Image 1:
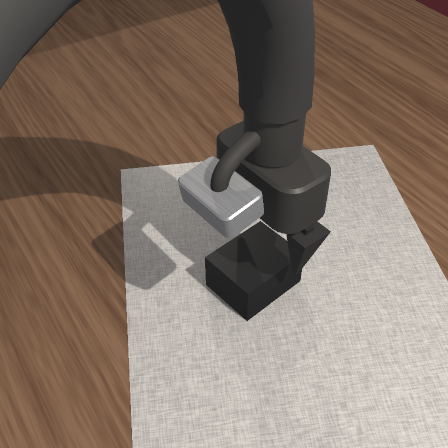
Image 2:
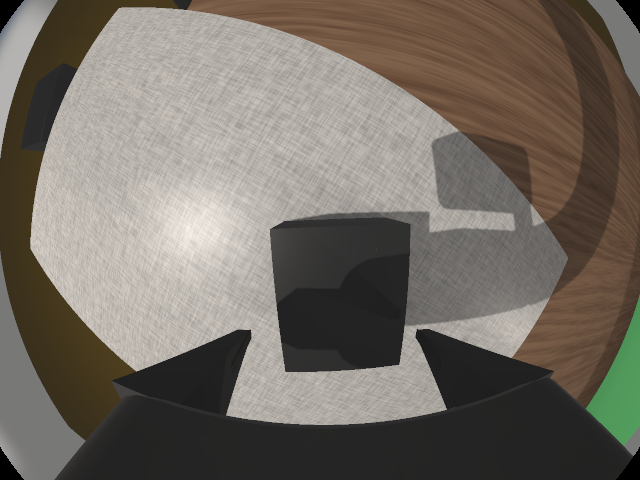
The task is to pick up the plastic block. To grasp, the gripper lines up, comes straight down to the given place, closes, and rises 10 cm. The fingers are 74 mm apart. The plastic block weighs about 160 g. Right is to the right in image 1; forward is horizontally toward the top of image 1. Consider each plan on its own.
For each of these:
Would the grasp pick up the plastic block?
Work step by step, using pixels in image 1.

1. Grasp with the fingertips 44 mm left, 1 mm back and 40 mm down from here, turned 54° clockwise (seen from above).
Open fingertips: (209, 304) and (229, 248)
Their height above the table: 8 mm
Way in: clear.
The fingers overlap it by 32 mm from their tips.
They meet a corner or a slope.
That's too steep for friction to hold.
Answer: No.

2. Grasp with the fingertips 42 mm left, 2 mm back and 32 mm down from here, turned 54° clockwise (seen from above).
Open fingertips: (211, 299) and (231, 243)
Their height above the table: 16 mm
Way in: clear.
The fingers overlap it by 24 mm from their tips.
They meet a corner or a slope.
That's too steep for friction to hold.
Answer: No.

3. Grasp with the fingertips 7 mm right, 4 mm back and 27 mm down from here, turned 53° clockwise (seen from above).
Open fingertips: (264, 299) and (278, 242)
Their height above the table: 20 mm
Way in: a finger hits the plastic block at (260, 284).
Answer: No.
